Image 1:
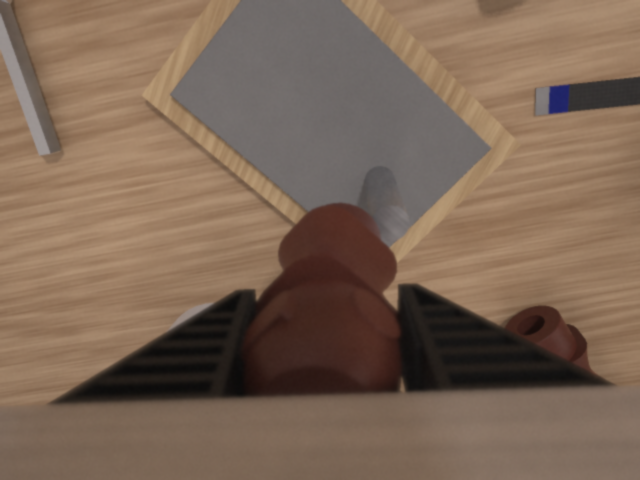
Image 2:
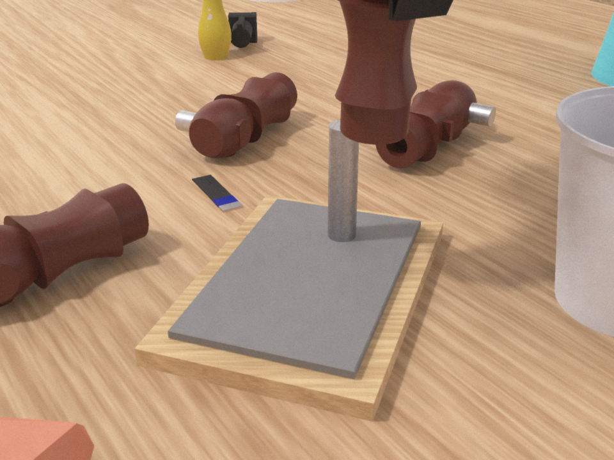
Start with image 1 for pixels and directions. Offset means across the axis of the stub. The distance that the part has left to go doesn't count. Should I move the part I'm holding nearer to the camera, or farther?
I should move it nearer.

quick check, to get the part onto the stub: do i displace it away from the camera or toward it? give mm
toward the camera, 2.2 mm

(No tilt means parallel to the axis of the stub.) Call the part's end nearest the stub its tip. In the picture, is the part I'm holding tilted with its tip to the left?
No

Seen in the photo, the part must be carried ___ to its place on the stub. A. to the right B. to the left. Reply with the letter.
A

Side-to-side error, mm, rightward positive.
-12.9 mm
